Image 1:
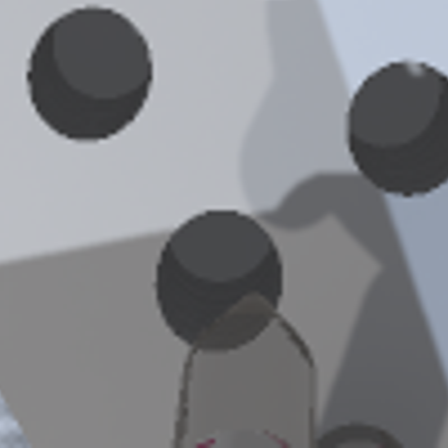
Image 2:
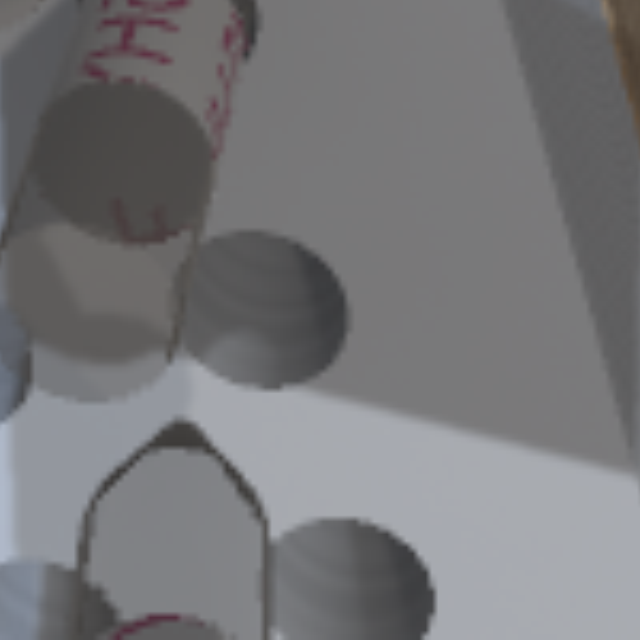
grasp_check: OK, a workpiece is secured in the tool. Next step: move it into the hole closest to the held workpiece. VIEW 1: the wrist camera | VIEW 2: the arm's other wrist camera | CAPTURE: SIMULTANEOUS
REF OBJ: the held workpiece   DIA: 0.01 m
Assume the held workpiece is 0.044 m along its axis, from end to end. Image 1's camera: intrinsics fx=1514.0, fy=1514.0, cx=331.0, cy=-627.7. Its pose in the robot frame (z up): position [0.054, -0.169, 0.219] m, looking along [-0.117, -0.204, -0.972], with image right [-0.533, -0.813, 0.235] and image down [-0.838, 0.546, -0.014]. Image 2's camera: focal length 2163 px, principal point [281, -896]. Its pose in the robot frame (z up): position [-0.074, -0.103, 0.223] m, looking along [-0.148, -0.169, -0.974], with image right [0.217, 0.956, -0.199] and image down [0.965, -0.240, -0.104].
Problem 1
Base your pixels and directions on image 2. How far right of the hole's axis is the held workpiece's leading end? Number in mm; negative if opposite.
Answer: -3.0
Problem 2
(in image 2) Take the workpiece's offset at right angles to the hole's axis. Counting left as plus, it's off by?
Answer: 3.0 mm
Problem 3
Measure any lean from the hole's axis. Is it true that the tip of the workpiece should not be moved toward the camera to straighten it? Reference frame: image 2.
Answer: No
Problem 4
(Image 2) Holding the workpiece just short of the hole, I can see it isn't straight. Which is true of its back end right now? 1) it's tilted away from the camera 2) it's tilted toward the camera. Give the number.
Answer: 2
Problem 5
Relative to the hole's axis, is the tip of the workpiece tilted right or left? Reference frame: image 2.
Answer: Left
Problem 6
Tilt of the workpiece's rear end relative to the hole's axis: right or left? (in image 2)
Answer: Right
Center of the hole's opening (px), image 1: [219, 280]
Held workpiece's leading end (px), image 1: [254, 308]
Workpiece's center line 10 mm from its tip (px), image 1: [248, 389]
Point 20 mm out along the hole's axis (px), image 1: [216, 362]
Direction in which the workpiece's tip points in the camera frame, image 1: [-0.01, 0.02, 1.00]
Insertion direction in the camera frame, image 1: [-0.06, 0.27, 0.96]
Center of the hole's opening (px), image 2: [258, 310]
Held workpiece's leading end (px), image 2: [180, 442]
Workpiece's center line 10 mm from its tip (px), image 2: [173, 557]
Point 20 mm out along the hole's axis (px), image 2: [207, 594]
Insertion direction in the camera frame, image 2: [0.12, -0.19, 0.97]
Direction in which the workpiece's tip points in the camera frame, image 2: [-0.01, 0.02, 1.00]
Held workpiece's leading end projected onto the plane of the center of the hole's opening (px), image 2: [210, 303]
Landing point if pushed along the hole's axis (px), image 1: [252, 269]
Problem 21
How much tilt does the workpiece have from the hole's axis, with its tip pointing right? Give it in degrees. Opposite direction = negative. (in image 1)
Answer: +3
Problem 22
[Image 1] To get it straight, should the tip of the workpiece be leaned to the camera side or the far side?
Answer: Lean it 14° to the far side.
